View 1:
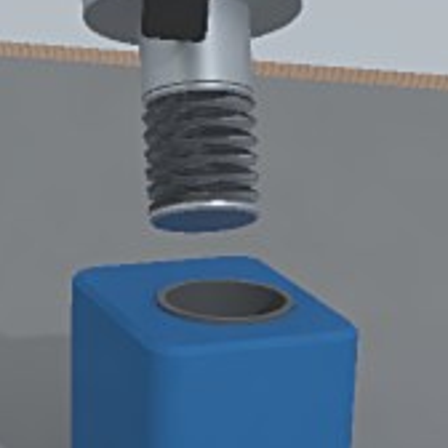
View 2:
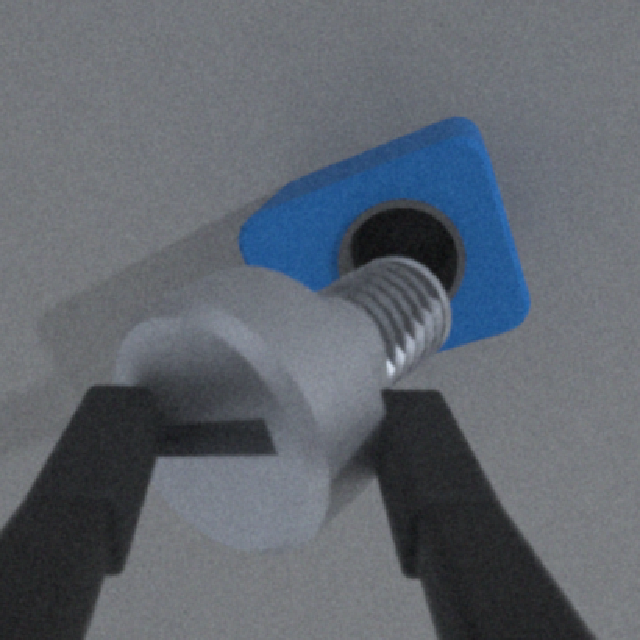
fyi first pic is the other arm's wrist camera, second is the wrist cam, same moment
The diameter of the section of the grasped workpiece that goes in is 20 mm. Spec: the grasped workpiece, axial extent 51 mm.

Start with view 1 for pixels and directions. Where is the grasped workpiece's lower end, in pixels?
(204, 221)
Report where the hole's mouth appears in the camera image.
(225, 298)
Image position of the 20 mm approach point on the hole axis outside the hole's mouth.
(229, 186)
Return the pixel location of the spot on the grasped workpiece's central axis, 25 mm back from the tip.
(196, 78)
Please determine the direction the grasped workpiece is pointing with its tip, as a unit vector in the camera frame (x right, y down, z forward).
[0.06, 1.00, -0.06]
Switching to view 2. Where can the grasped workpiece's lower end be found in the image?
(403, 308)
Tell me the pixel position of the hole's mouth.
(400, 264)
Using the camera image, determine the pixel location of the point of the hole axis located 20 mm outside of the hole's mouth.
(394, 296)
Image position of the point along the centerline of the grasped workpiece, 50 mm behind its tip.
(207, 436)
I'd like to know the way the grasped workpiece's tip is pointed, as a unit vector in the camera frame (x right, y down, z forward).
[0.62, -0.42, 0.66]
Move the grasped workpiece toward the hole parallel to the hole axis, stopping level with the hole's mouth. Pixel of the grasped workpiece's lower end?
(406, 285)
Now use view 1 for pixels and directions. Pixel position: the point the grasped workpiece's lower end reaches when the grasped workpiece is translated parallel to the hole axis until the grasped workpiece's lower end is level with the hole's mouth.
(202, 300)
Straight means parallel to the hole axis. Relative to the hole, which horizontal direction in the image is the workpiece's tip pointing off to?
Right
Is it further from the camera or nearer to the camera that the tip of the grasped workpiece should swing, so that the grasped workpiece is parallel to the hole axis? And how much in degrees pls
Further, 27.5 degrees
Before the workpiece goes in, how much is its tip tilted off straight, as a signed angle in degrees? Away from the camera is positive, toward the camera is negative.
-27.5°
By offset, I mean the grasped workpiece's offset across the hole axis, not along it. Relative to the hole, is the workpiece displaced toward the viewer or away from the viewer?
Toward the viewer
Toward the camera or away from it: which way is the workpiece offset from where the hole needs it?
Toward
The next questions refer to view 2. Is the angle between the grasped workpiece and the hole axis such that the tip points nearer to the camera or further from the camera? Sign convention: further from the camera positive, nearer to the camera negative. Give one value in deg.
-8.7
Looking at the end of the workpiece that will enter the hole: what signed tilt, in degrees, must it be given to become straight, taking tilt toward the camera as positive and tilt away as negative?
-8.7°
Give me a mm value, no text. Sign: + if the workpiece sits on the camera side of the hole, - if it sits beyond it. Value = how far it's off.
-3.9
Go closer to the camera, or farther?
Closer.
